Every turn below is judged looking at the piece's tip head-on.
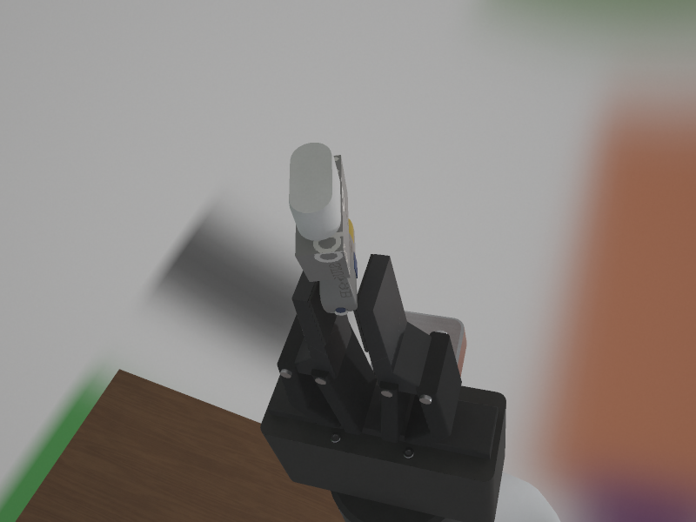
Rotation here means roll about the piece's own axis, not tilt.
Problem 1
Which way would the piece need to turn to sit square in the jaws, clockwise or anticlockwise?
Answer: clockwise
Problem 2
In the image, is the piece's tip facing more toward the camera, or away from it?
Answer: toward
